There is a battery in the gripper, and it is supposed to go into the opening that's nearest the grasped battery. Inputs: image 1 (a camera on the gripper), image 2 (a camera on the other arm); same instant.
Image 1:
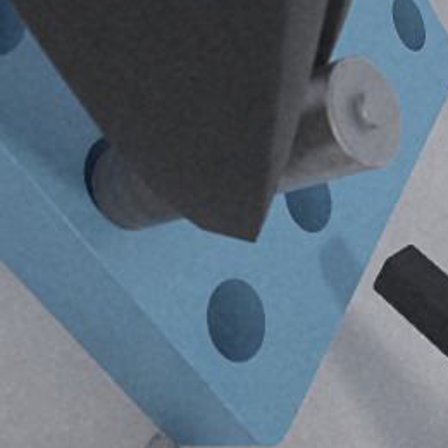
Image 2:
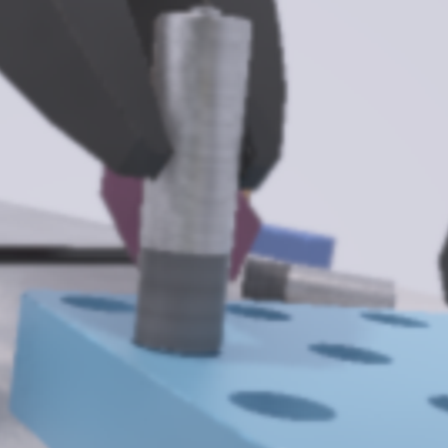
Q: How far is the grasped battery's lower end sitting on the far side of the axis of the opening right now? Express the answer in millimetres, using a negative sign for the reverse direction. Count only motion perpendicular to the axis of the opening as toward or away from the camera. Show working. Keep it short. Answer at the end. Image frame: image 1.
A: Image 1: leading end at (128, 187), opening at (121, 178)
Image 2: leading end at (177, 344), opening at (176, 346)
Let g be the gap along the axis, d the offset away from image 1's camera, and s the offset downward in image 1
s ≈ 1.8 mm
In image 1 it looks 0.6 mm out along the axis: 0.65 g + 0.76 d - 0.01 s = 0.6
In image 2 it looks 0.4 mm out along the axis: 0.98 g - 0.2 s = 0.4
Solving: g = 0.8 mm, d = 0.1 mm
Answer: 0.1
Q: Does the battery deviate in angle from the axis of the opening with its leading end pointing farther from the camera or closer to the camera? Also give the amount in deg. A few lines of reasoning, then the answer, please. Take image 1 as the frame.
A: If it were straight, the battery would be seen about 41° from end-on
It's seen about 37° from end-on
Its back end leans 41 - 37 = 4° closer to the camera, so its leading end points farther from the camera
Answer: farther, 4 degrees
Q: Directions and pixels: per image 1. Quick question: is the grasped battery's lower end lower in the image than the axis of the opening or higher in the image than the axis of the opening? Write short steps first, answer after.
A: Leading end at (128, 187), opening at (121, 178)
Gap along the axis ≈ 0.8 mm
Pushed straight in, it lands at (125, 188)
Its miss has a component of 10.9 px down in the image
Scale that way ≈ 6.19 px/mm
Offset = 10.9 / 6.19 = 1.8 mm
Answer: lower
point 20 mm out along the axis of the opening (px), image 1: (207, 151)
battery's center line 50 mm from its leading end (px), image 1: (367, 110)
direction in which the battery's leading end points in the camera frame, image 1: [-0.70, 0.19, 0.69]
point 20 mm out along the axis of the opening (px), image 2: (194, 223)
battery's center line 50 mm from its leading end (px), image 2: (203, 18)
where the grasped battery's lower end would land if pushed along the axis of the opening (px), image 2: (177, 349)
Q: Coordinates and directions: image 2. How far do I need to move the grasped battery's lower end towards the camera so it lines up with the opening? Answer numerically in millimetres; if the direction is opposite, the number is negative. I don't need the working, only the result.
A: -1.8
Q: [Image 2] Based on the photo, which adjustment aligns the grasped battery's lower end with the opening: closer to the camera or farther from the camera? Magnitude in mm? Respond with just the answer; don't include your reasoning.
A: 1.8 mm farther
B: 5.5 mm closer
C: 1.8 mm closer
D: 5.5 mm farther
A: A
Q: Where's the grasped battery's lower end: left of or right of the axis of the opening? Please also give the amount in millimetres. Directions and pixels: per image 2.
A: right, 0.2 mm
